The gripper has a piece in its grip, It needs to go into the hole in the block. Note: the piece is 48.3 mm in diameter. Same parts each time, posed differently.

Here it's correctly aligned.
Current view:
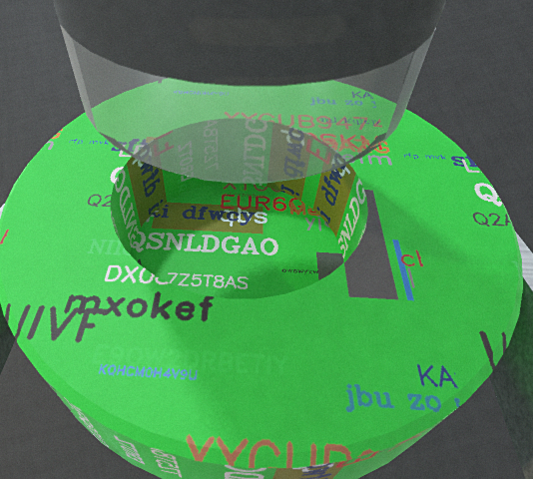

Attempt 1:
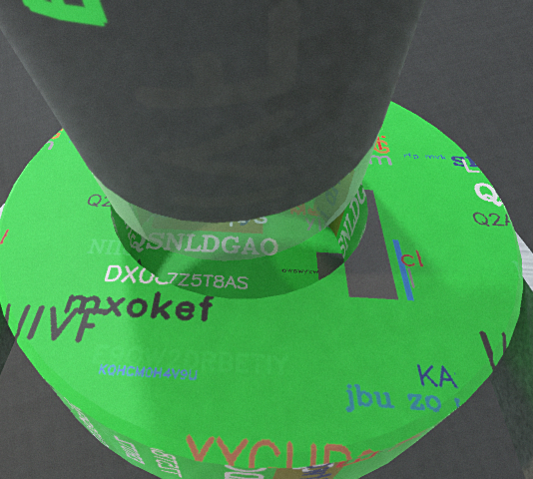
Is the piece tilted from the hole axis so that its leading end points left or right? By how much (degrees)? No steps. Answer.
right, 5 degrees

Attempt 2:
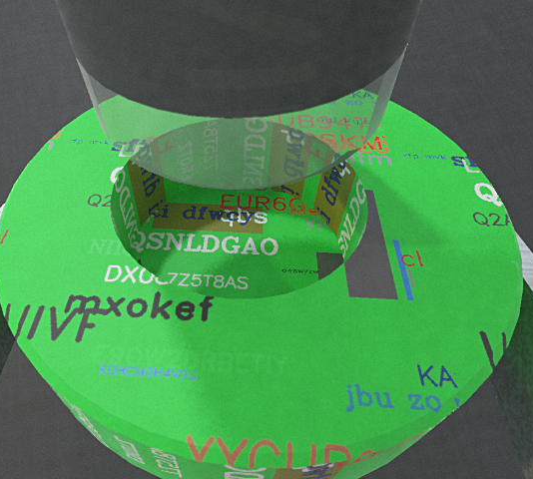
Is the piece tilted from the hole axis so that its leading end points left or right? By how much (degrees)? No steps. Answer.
right, 2 degrees

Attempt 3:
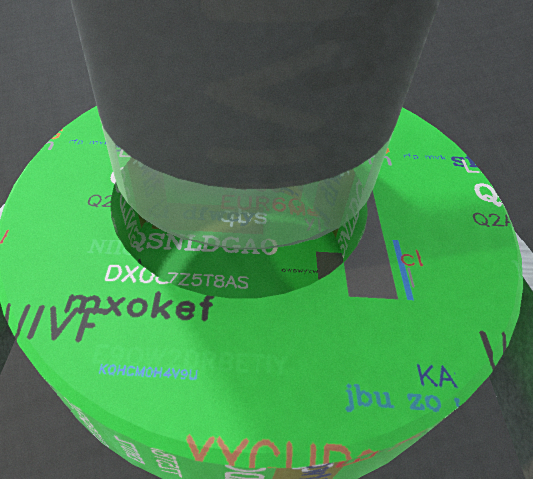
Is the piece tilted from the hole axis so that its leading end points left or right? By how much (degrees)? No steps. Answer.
0 degrees

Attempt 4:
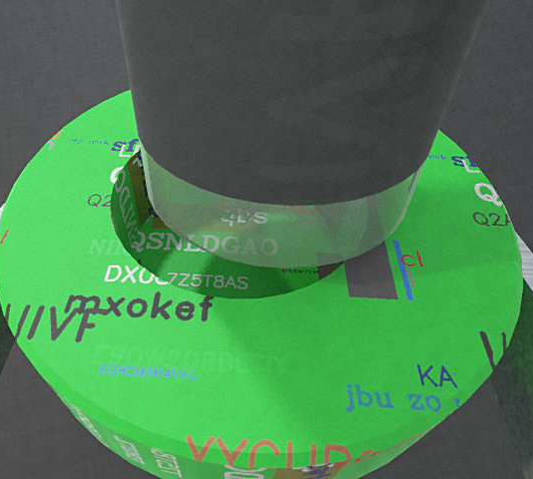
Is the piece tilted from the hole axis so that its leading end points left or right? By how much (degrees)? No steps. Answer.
right, 1 degree
